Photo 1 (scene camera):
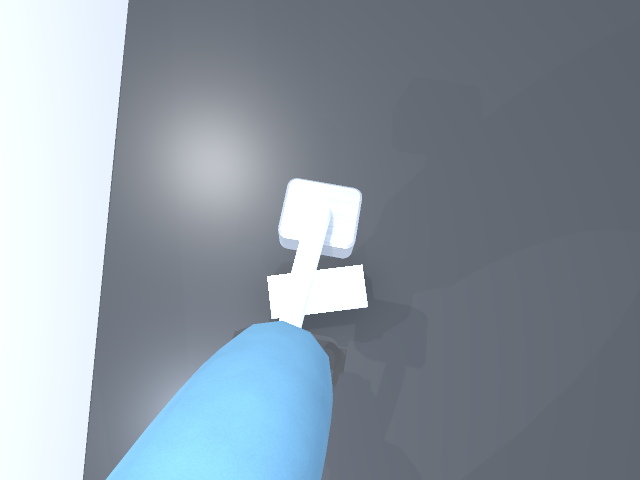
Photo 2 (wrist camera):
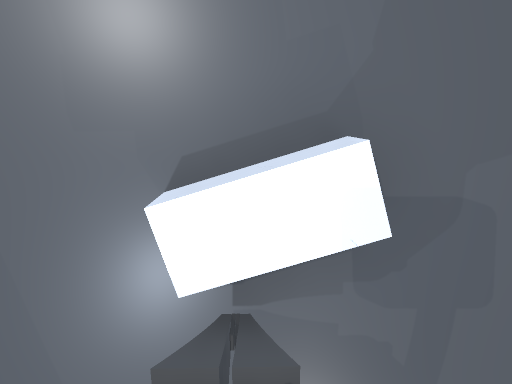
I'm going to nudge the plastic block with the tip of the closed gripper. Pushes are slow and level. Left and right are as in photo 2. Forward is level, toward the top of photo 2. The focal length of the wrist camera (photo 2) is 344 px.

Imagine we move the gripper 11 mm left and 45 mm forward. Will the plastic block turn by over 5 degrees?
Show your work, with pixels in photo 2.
The push goes from (236, 320) to (209, 228).
In photo 2, it goes mostly up.
The center of mass is at (267, 212).
The push's line passes left of the center of mass.
Pushing up, left of the center of mass, turns it clockwise.
Answer: Yes

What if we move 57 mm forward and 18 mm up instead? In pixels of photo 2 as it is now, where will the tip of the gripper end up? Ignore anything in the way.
(232, 214)
